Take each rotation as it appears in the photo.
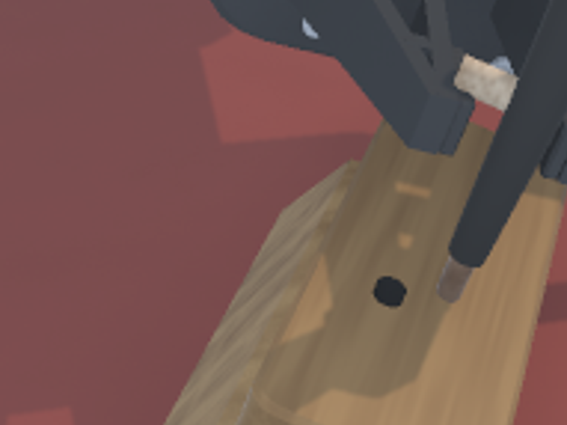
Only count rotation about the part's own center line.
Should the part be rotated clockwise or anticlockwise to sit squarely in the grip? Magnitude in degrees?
anticlockwise, 19°
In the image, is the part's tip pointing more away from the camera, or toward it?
away
